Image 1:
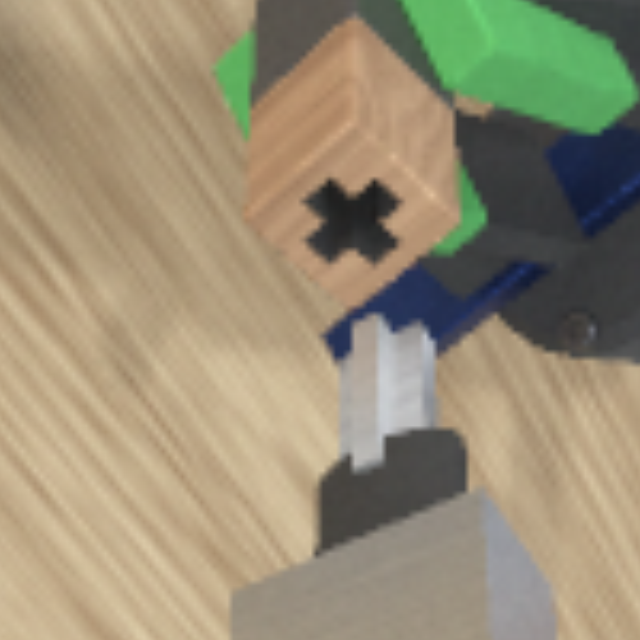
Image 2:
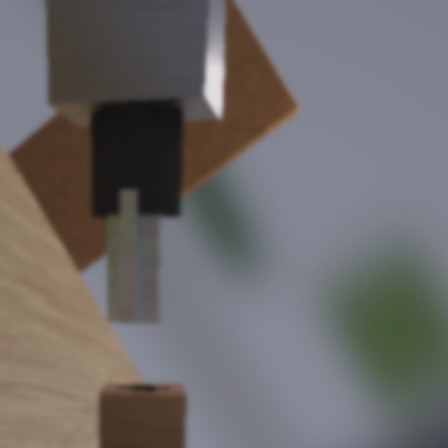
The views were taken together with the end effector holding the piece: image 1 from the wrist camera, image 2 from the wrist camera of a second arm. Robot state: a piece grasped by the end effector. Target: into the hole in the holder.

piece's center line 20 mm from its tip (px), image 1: (390, 516)
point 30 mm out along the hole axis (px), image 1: (353, 464)
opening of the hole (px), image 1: (352, 222)
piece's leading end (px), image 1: (387, 349)
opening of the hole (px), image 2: (143, 387)
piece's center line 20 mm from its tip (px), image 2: (136, 175)
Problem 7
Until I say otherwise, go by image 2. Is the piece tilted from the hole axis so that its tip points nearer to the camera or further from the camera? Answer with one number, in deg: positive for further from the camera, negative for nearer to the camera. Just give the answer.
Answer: 0
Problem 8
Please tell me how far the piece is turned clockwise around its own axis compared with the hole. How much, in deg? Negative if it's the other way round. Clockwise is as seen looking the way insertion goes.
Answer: 14
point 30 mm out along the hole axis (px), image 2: (146, 184)
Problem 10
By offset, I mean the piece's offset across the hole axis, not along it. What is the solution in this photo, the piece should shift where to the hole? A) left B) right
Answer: B
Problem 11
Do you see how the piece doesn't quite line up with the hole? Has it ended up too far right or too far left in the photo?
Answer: It's ended up too far left.
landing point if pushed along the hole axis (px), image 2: (133, 392)
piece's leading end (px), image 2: (134, 322)
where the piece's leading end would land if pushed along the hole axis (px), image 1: (385, 272)
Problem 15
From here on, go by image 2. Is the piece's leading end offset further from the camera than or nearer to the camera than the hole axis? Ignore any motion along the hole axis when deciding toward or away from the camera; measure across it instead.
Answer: nearer
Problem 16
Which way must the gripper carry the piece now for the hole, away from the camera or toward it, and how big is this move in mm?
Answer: Away from the camera, 5.6 mm.
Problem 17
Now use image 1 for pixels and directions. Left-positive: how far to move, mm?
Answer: 2.8 mm
